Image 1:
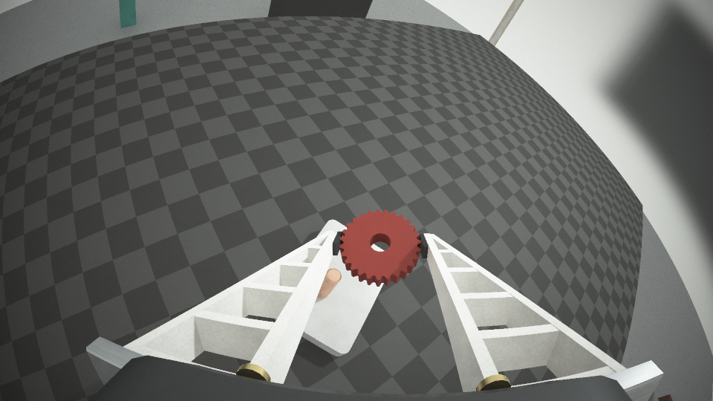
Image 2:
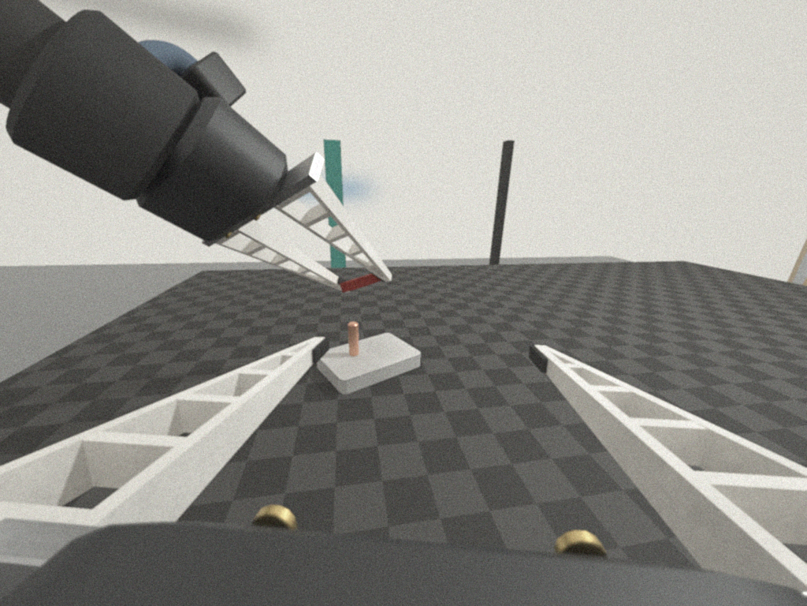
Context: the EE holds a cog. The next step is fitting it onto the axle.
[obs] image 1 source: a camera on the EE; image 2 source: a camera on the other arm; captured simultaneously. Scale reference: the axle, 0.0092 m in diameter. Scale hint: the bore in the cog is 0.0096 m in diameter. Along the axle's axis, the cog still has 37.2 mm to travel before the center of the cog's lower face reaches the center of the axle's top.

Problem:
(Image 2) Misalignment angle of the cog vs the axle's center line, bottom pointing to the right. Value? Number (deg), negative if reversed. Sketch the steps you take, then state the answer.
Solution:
Bottom at [363, 285]
10 mm back along its center line: [359, 274]
If it were straight, that would be at [363, 274]
The difference has a component of 3.3 px to the left
At about 1.19 px/mm, that's 3.3 / 1.19 = 2.8 mm
Its tail end leans asin(2.8 / 10) = 16° that way, so its bottom points to the right
Final answer: 16

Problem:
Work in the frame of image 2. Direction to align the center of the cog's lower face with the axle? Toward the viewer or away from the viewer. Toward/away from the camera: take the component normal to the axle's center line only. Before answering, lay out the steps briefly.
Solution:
Image 2: bottom at [363, 285], axle at [352, 323]
Image 1: bottom at [380, 250], axle at [334, 275]
Let g be the gap along the axis, d the offset away from image 2's camera, and s the offset to the right in image 2
s ≈ 10.2 mm
In image 2 it looks 31.4 mm out along the axis: 0.92 g + 0.39 d - 0.01 s = 31.4
In image 1 it looks 11.1 mm across the axis (right is positive): -0.91 d + 0.42 s = 11.1
Solving: g = 37.4 mm, d = -7.5 mm
Final answer: away

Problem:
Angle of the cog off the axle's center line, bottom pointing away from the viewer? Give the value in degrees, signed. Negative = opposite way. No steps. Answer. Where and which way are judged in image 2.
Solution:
-14
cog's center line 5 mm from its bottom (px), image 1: [380, 245]
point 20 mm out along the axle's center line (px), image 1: [344, 260]
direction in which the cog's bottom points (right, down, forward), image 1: [0.05, 0.62, 0.78]
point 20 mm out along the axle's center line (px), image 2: [352, 302]
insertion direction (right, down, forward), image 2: [-0.02, 0.94, 0.34]
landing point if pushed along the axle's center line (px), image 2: [364, 326]
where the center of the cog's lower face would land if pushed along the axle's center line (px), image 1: [355, 278]
